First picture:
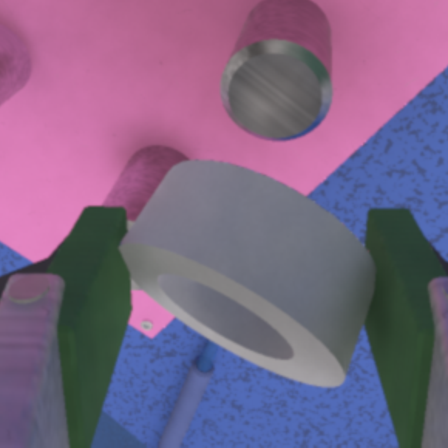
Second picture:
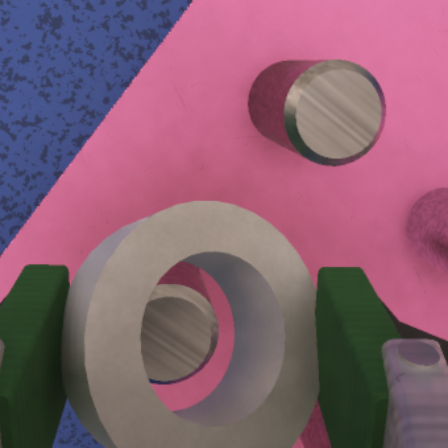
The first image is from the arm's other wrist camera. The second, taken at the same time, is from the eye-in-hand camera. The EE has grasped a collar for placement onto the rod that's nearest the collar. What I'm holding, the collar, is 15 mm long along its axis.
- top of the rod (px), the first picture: [274, 97]
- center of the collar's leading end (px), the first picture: [265, 232]
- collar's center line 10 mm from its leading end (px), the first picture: [238, 287]
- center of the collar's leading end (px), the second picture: [173, 332]
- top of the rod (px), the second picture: [167, 339]
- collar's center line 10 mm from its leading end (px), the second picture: [201, 334]
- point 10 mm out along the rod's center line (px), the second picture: [171, 364]
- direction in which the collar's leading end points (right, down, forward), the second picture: [-0.44, 0.29, 0.85]
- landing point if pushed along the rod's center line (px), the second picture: [162, 277]
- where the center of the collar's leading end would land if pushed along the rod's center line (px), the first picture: [277, 155]
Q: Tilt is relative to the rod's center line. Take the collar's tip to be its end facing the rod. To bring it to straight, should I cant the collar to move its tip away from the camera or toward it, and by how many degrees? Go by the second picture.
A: Tip toward the camera, 20.9°
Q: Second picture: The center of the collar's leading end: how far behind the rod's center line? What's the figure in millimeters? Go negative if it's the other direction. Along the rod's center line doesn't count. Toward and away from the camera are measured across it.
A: -13
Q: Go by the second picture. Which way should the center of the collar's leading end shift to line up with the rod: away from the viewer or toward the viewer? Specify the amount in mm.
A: away, 13 mm
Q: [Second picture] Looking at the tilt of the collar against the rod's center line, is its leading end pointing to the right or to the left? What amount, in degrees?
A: left, 23.1°
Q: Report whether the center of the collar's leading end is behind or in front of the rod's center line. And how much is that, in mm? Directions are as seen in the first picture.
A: behind, 13 mm
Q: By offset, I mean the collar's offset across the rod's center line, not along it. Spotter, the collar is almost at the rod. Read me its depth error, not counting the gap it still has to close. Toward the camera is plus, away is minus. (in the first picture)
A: -13 mm
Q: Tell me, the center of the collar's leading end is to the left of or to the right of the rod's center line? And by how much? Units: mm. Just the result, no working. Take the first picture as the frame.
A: right, 3 mm
